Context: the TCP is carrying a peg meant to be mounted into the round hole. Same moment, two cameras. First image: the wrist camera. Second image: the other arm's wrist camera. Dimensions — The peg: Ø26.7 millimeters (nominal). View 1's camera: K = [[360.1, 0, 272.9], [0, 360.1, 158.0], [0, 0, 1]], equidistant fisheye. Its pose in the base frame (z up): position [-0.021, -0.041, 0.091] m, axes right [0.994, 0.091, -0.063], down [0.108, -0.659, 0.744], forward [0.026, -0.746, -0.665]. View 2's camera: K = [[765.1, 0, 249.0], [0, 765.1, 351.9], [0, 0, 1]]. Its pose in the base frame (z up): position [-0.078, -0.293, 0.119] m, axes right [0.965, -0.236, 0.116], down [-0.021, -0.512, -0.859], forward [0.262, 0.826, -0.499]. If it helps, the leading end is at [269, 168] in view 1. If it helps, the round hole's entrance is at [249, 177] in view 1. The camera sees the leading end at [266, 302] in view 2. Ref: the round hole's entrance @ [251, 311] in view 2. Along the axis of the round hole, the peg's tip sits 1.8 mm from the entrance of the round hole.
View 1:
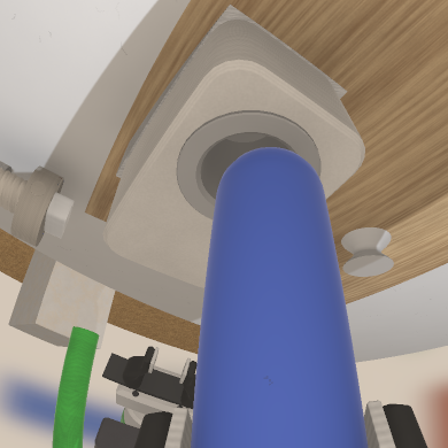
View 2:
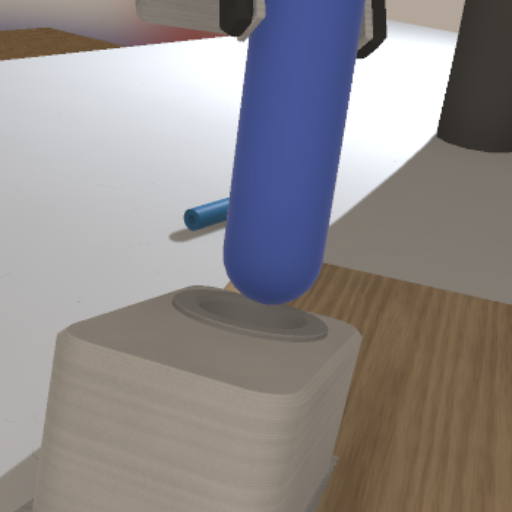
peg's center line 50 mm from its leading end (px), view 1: [275, 341]
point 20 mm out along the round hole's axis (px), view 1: [253, 229]
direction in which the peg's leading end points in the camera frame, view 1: [-0.03, -0.59, 0.80]
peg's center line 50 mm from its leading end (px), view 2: [293, 110]
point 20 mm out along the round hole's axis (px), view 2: [267, 236]
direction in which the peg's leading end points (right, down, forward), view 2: [-0.13, 0.95, 0.29]
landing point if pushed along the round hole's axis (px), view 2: [264, 308]
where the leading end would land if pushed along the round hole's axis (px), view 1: [268, 164]

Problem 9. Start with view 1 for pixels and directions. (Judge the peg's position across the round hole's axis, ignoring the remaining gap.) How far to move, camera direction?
3.9 mm away from the camera.

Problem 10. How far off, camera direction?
3.9 mm too close to the camera.

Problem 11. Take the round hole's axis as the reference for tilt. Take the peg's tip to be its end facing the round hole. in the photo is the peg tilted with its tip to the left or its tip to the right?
right

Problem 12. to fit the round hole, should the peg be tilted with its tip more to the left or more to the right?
left

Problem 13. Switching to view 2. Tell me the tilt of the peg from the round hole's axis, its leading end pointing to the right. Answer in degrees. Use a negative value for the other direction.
4
